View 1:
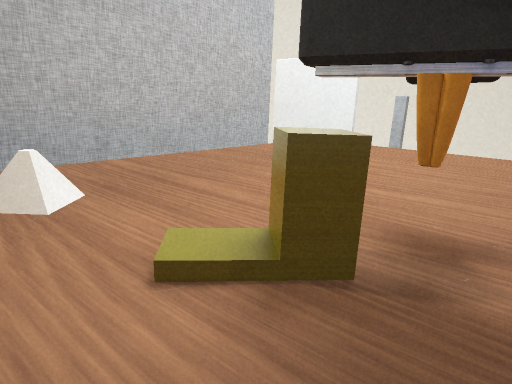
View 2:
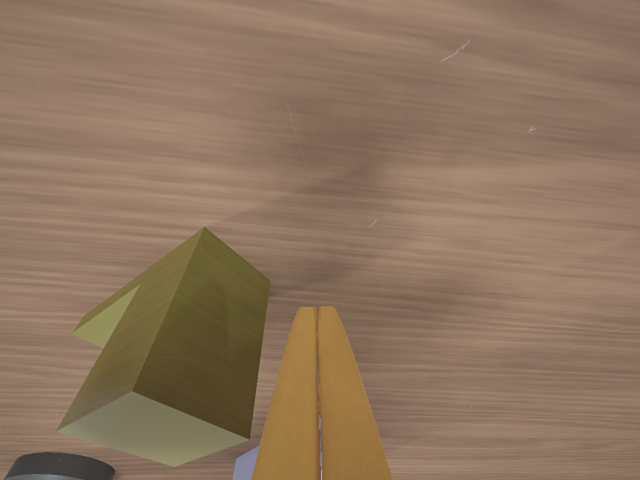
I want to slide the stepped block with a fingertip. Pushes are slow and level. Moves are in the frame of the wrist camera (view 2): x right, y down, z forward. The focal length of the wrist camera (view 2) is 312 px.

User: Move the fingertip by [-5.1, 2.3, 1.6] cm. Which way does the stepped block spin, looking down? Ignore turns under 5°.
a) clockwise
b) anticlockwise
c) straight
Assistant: b

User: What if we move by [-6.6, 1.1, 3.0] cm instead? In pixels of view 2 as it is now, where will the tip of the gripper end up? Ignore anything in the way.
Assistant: [145, 322]

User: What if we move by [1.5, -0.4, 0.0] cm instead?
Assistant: [368, 298]

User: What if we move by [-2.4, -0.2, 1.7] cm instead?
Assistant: [246, 295]

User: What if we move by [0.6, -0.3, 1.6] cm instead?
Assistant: [335, 293]
